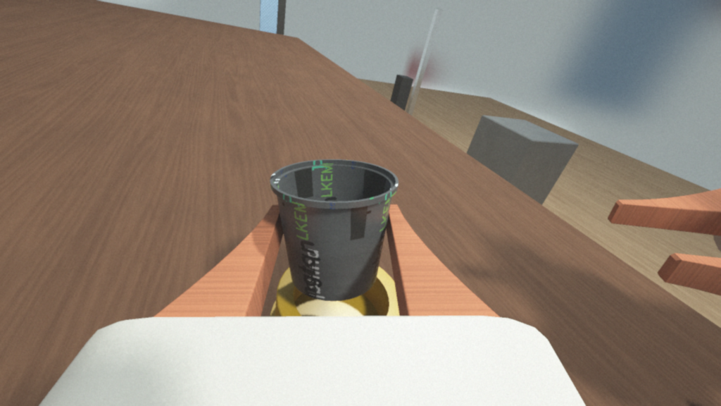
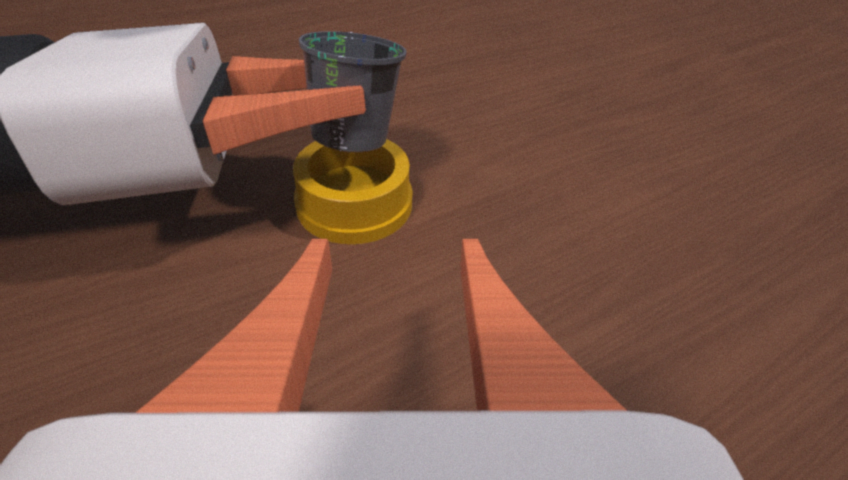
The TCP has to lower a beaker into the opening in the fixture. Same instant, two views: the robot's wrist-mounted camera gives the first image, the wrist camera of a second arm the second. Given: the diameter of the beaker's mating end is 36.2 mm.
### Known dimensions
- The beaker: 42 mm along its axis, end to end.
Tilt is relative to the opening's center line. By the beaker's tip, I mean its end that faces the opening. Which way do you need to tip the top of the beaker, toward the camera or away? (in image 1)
toward
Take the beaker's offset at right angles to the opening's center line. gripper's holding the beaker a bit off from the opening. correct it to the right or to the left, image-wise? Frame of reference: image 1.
to the right
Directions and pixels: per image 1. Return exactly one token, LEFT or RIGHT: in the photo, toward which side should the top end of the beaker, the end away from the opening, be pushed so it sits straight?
RIGHT
